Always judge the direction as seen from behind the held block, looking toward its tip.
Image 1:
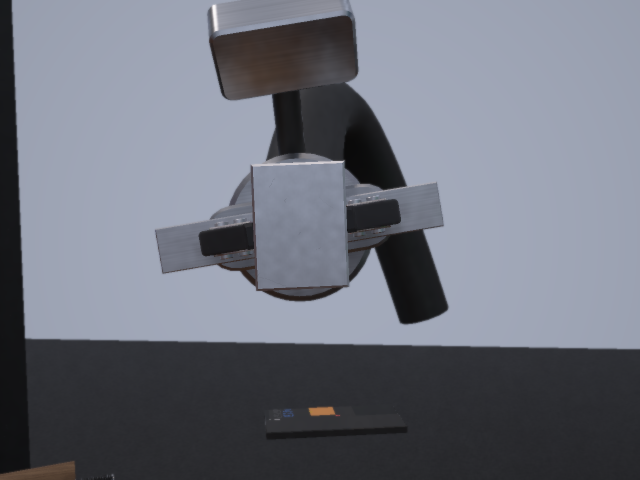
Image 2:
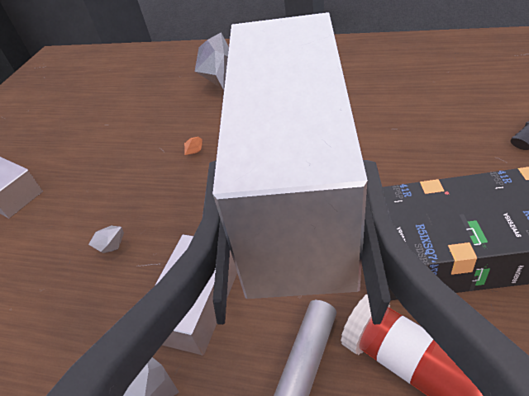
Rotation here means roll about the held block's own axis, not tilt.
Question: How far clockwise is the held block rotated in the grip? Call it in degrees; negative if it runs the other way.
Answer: -7

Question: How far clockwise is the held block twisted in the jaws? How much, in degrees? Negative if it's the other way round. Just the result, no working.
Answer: -7
